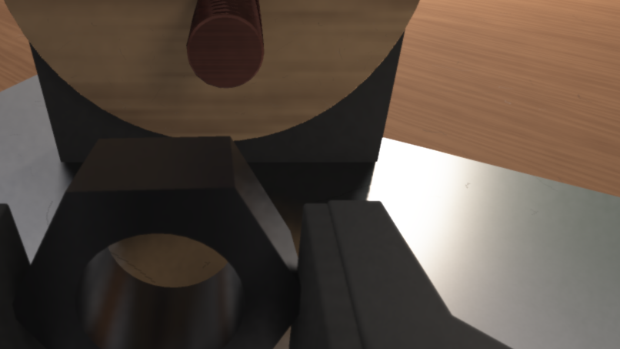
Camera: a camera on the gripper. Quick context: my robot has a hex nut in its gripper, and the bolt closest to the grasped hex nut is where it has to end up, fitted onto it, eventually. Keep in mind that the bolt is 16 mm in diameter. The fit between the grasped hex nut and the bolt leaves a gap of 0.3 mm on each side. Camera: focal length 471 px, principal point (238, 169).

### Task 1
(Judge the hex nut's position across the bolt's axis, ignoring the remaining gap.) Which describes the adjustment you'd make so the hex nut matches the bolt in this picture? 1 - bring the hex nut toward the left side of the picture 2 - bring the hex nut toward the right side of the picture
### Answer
2
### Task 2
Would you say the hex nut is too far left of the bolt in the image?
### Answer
Yes
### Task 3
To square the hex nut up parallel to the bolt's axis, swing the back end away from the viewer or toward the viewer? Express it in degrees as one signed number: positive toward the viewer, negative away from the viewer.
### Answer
-11.8
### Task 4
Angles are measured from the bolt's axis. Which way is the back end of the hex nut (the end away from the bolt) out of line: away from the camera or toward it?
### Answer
Toward it
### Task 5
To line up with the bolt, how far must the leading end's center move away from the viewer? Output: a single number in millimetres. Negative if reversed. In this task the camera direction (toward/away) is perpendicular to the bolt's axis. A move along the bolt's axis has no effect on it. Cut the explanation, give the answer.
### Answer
-5.7
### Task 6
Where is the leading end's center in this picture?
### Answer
(172, 233)
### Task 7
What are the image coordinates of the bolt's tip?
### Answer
(225, 53)
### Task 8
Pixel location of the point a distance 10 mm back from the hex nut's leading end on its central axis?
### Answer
(164, 283)
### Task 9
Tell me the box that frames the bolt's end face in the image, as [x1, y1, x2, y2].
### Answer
[189, 17, 261, 86]
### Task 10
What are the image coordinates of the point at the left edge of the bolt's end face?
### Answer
(189, 48)
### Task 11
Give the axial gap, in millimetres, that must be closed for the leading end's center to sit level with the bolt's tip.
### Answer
46.3 mm
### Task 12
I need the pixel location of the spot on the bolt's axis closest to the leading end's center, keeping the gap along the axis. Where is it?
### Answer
(216, 202)
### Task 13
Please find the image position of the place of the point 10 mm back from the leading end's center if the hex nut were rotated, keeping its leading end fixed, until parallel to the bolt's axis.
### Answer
(161, 297)
